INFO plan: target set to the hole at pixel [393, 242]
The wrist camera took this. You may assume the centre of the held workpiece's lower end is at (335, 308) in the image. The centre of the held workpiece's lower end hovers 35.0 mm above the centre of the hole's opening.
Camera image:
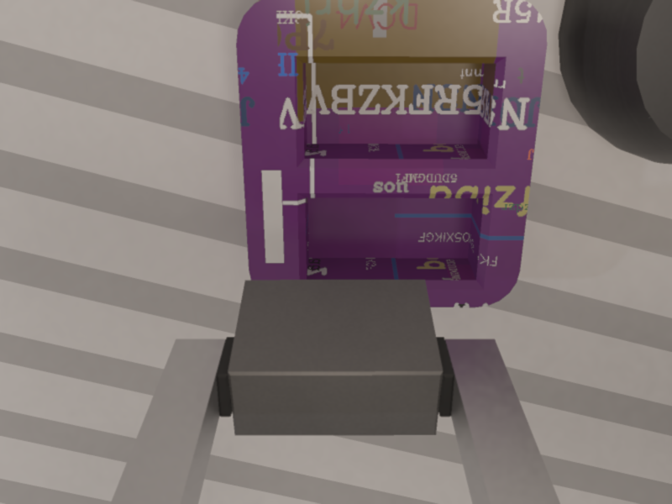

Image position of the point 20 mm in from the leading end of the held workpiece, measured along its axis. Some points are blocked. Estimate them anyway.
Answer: (335, 365)

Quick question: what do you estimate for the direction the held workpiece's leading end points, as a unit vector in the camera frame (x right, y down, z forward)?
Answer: [0.00, -0.54, 0.84]

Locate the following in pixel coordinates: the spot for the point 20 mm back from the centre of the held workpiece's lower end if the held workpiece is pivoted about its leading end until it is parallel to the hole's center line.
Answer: (334, 354)

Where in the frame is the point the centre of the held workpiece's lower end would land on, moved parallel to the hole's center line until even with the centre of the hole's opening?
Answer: (336, 249)

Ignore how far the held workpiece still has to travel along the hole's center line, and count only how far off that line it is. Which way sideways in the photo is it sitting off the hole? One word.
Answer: left

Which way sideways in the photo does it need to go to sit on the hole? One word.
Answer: right

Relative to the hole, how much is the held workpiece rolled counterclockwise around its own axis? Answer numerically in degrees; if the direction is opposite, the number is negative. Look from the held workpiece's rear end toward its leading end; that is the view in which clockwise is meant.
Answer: 0.0

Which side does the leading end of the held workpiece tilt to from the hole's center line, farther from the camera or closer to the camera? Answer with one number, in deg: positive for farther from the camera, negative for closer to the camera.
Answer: -8.1
